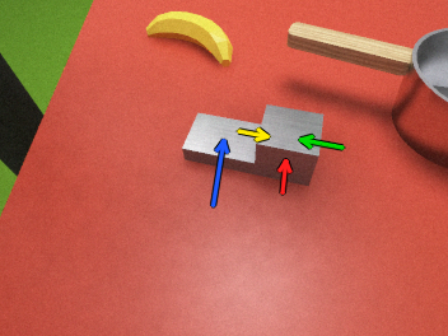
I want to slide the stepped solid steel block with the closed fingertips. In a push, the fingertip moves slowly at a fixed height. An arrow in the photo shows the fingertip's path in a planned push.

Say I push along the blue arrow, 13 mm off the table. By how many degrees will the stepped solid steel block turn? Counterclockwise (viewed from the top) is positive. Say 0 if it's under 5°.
-23
